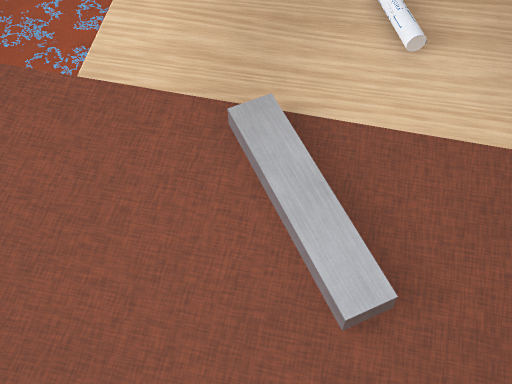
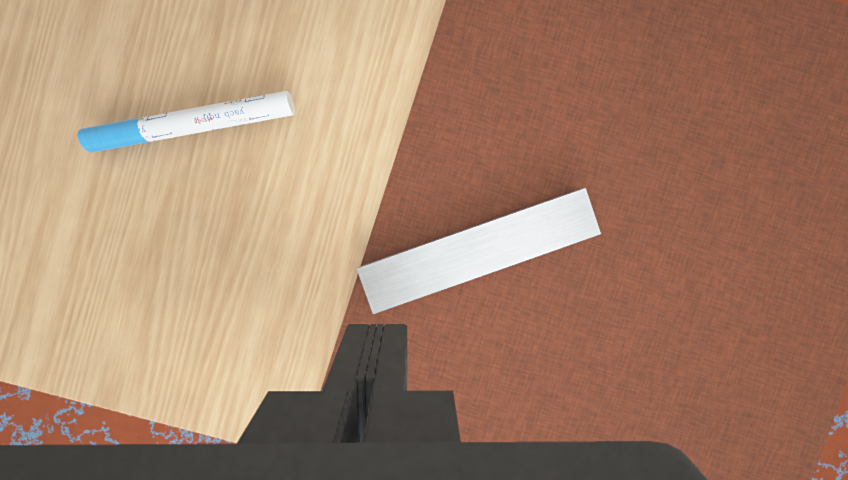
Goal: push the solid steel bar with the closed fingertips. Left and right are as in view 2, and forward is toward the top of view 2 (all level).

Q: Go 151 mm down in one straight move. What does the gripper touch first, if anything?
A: The solid steel bar
